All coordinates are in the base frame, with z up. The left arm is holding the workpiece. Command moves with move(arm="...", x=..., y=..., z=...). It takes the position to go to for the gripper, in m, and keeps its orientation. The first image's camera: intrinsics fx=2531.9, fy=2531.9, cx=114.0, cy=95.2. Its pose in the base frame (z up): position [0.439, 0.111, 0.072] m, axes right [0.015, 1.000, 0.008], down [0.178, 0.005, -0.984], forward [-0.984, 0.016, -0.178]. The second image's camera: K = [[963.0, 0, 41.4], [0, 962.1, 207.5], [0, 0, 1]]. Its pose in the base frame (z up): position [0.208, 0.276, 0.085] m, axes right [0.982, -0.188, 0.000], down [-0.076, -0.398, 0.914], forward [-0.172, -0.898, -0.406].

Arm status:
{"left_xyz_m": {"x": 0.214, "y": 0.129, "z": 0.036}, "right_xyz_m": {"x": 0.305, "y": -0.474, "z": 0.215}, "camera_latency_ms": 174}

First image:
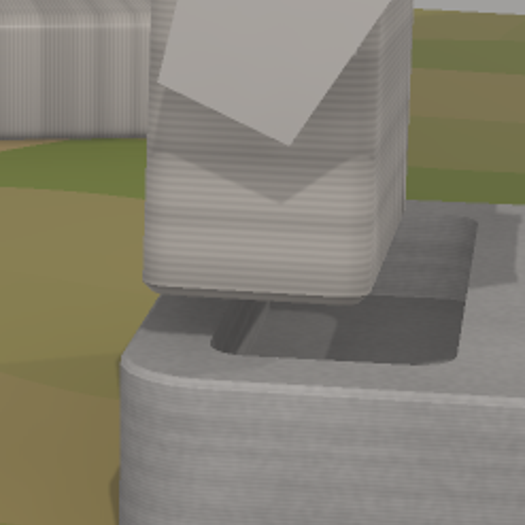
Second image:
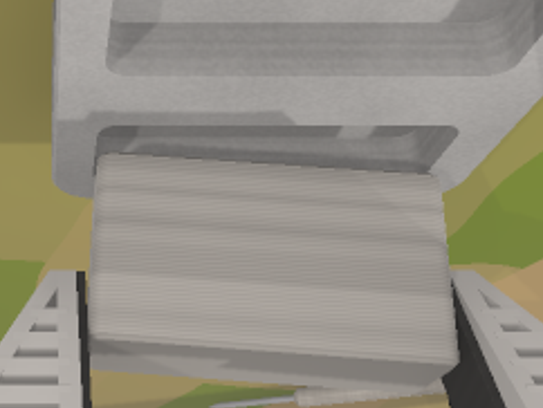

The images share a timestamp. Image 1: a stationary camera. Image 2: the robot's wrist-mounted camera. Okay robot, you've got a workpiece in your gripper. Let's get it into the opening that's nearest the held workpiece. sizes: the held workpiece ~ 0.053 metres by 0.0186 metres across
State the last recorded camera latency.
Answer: 174 ms
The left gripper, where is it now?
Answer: {"x": 0.214, "y": 0.129, "z": 0.036}
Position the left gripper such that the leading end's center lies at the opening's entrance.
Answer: move(arm="left", x=0.216, y=0.135, z=0.034)
